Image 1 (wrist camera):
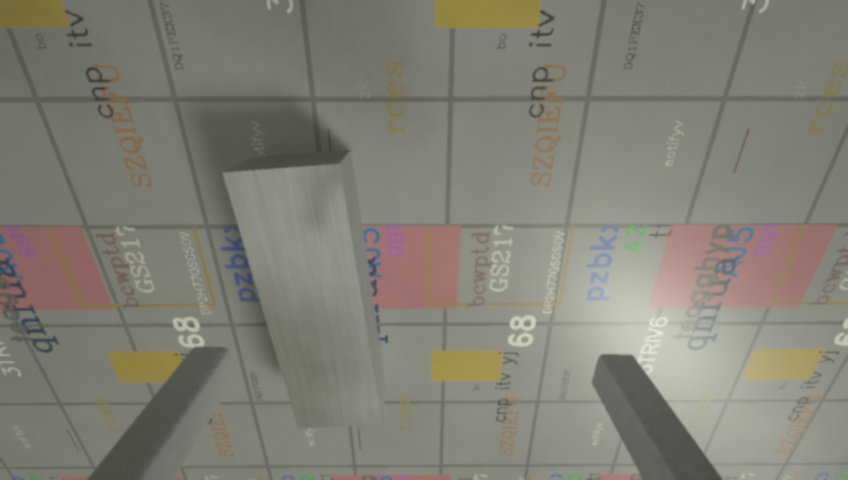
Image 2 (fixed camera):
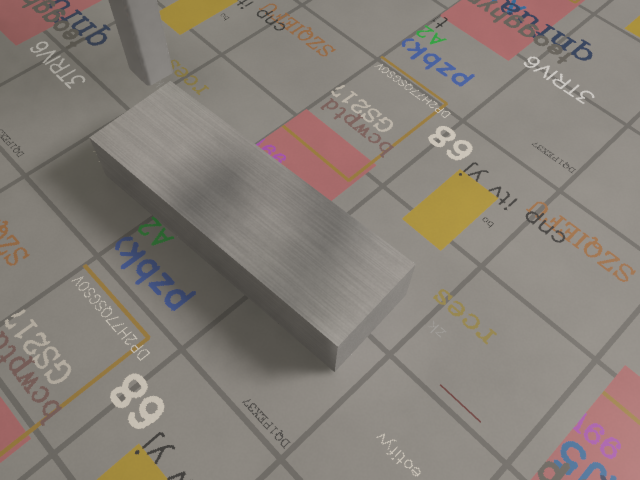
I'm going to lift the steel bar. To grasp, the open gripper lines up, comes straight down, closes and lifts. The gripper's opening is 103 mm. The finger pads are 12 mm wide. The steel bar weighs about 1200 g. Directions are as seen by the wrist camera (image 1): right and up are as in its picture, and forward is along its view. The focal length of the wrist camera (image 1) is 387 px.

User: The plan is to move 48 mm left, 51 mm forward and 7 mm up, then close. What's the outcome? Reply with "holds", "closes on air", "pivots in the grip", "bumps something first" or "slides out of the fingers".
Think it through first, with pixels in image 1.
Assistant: Open fingertips: (178, 305) and (427, 310)
Their height above the table: 32 mm
Way in: clear.
Between the pads: nothing. They close 6 mm short of it.
Answer: closes on air

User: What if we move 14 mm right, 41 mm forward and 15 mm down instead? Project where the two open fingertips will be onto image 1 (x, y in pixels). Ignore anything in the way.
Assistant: (319, 368) and (582, 372)

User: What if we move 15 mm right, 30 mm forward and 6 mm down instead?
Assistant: (316, 351) and (599, 356)

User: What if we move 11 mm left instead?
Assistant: (194, 361) and (555, 368)

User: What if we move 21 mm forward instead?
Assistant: (263, 342) and (567, 348)

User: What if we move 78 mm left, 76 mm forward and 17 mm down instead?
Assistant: (148, 346) and (363, 350)

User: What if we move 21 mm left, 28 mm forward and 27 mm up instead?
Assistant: (212, 260) and (501, 266)
